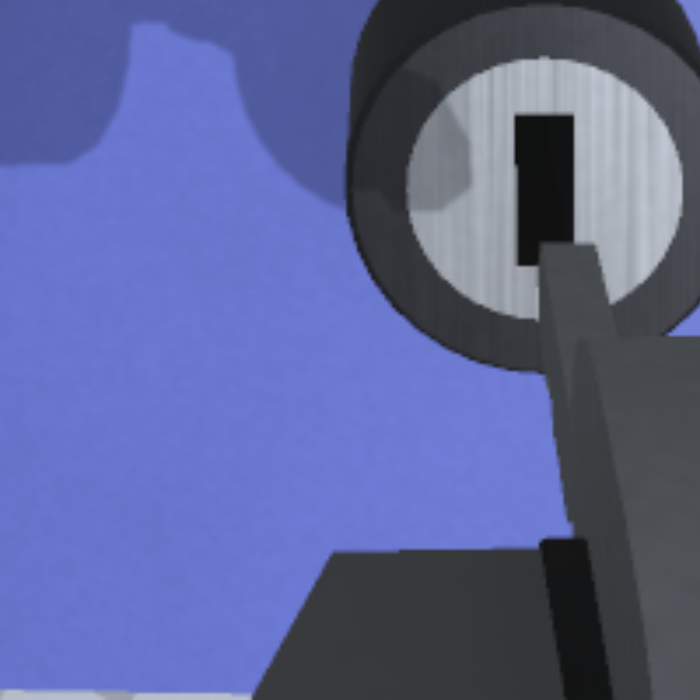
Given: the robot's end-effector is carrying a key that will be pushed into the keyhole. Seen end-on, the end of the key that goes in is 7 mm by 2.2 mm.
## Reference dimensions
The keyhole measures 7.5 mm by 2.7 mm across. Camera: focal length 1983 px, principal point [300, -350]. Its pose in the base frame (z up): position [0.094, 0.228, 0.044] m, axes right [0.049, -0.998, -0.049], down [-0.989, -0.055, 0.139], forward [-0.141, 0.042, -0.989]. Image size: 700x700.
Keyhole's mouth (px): [544, 190]
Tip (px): [564, 290]
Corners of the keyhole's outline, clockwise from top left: [515, 113], [573, 113], [573, 265], [515, 265]
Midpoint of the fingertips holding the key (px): [647, 698]
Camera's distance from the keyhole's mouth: 9.8 cm
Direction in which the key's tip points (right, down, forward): [0.04, -0.14, 0.99]
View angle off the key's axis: 26 degrees
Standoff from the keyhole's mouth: 9.3 mm
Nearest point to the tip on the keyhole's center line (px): [559, 278]
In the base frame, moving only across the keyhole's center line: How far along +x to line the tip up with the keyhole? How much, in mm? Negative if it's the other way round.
0.5
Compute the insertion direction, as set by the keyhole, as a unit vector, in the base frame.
[0.00, 0.00, -1.00]
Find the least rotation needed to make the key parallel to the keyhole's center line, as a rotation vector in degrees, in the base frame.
[0, 0, 0]
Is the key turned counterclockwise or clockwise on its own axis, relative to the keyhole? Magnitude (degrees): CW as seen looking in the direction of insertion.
2 degrees counterclockwise
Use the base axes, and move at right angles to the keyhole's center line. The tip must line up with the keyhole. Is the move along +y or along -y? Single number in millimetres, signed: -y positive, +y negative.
-0.2
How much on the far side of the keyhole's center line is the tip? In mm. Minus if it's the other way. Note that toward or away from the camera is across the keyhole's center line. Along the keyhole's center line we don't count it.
0.6
